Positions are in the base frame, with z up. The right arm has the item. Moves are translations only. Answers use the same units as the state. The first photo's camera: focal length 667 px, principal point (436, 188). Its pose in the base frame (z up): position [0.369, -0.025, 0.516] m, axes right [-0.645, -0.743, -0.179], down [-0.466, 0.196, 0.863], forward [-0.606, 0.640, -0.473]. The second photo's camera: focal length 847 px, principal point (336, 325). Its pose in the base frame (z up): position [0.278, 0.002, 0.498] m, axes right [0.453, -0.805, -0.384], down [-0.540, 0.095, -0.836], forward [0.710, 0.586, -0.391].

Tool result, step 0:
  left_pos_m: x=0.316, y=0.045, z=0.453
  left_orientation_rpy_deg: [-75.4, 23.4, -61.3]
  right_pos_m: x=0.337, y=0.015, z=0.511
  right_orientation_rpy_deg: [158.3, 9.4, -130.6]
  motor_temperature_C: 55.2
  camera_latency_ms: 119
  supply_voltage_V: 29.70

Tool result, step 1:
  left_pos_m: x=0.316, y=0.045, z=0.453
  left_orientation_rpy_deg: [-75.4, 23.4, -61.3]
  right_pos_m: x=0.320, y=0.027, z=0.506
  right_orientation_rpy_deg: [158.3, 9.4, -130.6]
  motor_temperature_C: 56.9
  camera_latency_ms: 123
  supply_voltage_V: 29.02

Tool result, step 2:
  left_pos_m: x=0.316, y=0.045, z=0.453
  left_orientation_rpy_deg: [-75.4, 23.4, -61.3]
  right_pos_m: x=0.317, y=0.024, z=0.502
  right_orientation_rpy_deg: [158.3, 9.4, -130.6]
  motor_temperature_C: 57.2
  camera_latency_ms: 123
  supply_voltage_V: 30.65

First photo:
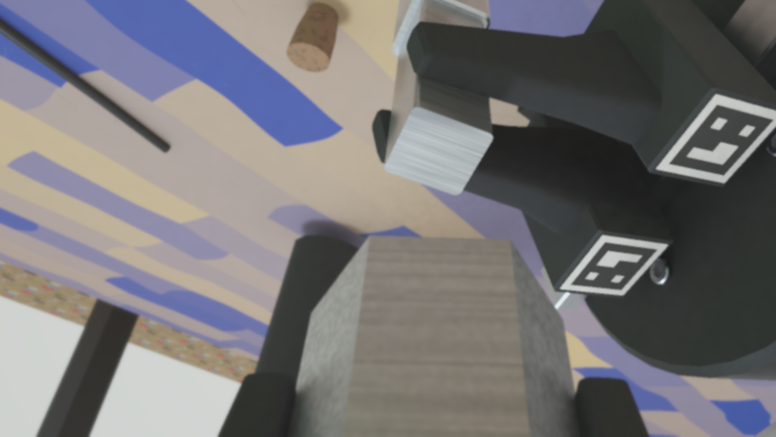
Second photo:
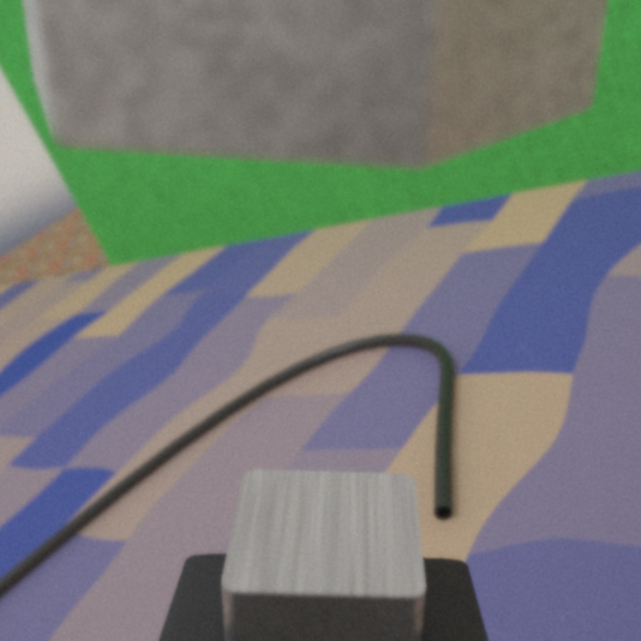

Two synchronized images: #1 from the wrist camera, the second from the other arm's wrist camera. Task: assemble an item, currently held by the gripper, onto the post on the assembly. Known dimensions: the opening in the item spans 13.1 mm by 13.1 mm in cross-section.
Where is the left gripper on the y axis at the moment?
0.045 m

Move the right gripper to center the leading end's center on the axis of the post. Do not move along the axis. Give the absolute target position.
x=0.319, y=0.023, z=0.501

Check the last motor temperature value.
57.2 C
